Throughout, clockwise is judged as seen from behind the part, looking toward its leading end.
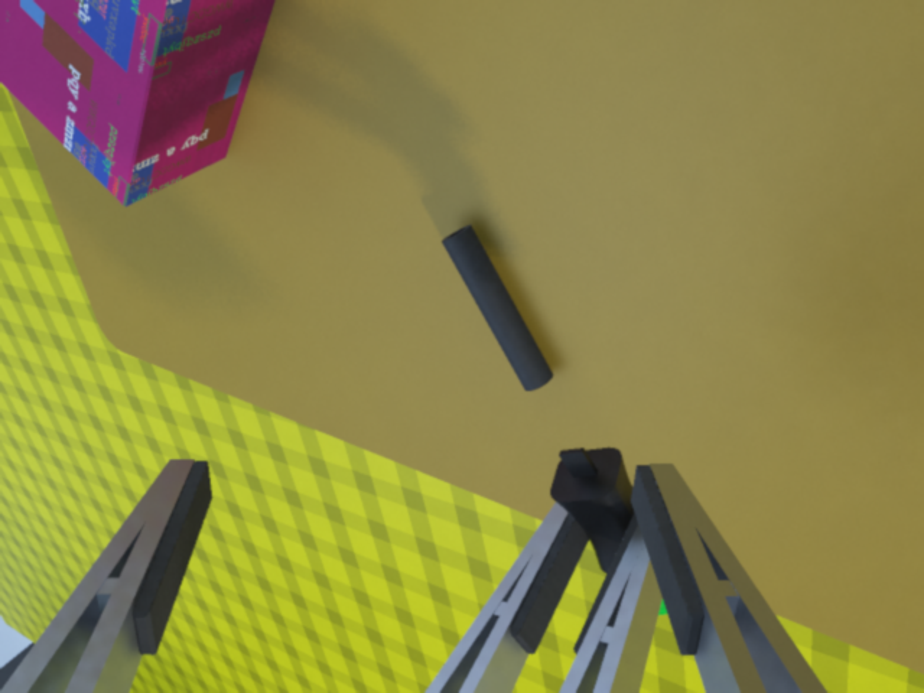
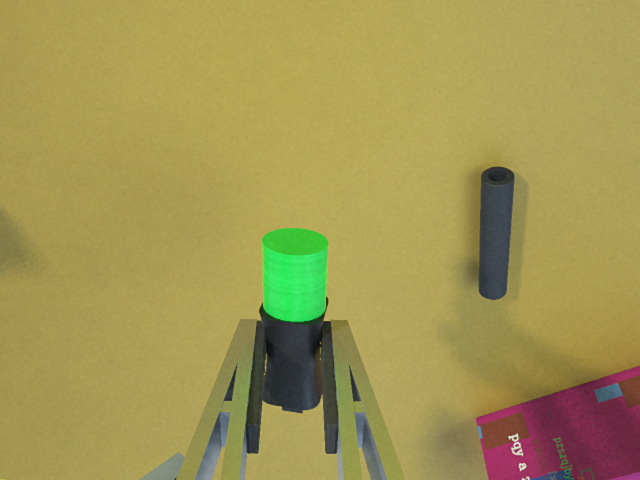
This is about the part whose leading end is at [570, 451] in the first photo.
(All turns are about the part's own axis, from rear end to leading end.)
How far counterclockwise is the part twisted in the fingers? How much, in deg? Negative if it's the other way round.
-13
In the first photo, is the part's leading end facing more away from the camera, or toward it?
toward
